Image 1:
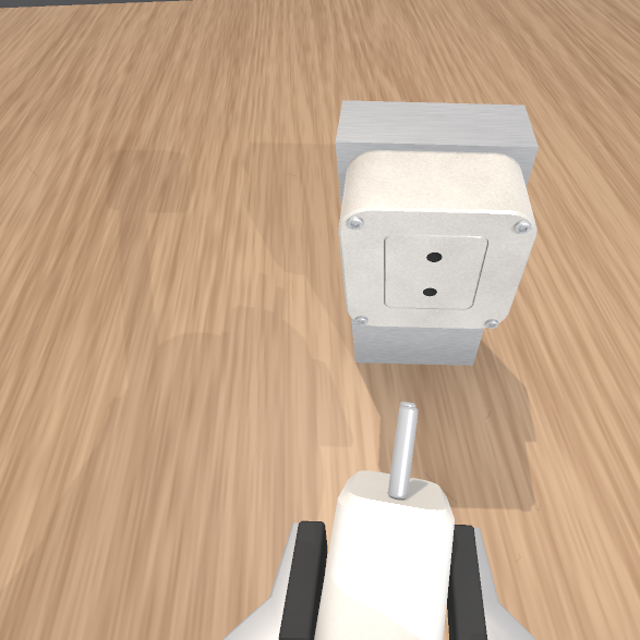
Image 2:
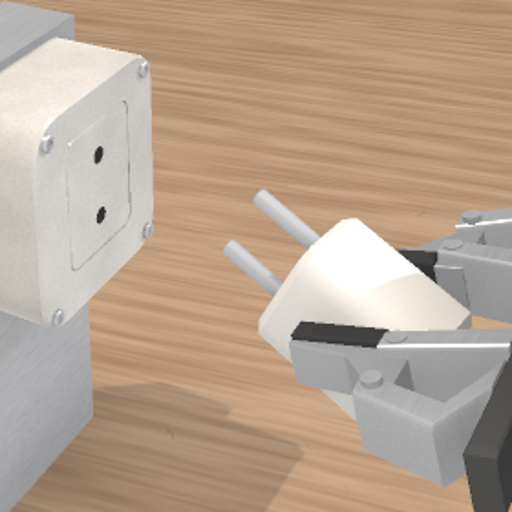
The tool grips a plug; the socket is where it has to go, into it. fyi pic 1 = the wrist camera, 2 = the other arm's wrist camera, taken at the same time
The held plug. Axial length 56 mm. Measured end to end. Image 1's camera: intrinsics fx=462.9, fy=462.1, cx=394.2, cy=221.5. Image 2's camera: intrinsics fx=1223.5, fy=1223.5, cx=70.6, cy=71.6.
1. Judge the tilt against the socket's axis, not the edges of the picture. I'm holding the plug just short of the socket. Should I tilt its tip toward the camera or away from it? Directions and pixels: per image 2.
Away from the camera.
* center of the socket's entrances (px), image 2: (99,185)
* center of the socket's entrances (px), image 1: (432,275)

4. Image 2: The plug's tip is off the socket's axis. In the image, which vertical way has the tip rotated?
Up
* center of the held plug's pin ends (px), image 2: (242,220)
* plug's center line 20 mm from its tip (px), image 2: (304,274)
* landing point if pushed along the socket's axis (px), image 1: (408,261)

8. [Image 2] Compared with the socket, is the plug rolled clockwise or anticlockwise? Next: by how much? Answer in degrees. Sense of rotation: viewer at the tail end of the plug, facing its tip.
0 degrees

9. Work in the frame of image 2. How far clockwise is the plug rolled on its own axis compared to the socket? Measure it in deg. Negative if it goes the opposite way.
0
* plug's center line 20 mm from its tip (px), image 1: (397,493)
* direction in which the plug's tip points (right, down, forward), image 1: [0.15, -0.94, 0.31]

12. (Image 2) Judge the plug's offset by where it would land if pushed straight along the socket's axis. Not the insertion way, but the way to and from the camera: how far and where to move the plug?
11 mm farther from the camera

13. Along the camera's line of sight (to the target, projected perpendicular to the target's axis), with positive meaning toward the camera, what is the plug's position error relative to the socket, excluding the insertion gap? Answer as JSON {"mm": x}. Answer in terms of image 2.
{"mm": 11}
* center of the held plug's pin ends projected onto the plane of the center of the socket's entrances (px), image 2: (82,175)

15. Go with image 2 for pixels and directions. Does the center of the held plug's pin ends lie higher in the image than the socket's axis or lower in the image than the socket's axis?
higher

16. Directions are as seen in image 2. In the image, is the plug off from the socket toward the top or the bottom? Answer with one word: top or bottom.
top
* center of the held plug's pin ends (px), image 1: (408,404)
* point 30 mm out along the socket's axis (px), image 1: (436,359)

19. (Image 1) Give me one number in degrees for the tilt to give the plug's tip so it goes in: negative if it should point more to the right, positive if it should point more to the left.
+9°

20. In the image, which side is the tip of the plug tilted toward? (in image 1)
Right

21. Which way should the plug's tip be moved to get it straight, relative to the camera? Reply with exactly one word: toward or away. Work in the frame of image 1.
away

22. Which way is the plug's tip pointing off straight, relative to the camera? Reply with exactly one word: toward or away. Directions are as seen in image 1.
toward

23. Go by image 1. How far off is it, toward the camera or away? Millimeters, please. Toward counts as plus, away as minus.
+8 mm

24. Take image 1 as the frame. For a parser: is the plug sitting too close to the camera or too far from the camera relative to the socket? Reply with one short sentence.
It is too close to the camera.
